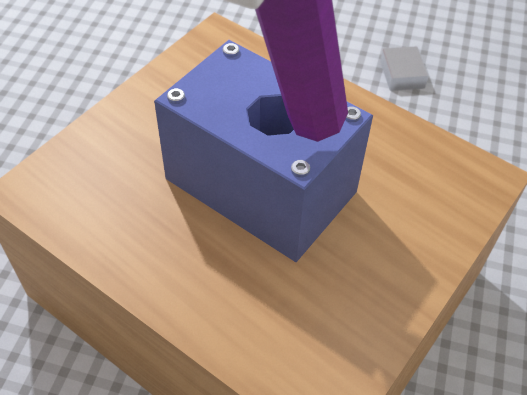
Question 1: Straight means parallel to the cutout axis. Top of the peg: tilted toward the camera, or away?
Toward
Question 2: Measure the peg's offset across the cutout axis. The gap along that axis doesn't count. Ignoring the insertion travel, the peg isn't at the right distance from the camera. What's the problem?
It's too close to the camera.
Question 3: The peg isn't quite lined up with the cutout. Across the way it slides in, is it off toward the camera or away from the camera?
toward
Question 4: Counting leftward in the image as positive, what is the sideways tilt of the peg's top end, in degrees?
10°
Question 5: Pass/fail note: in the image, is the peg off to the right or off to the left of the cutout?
Off to the right
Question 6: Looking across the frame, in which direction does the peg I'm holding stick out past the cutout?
To the right.
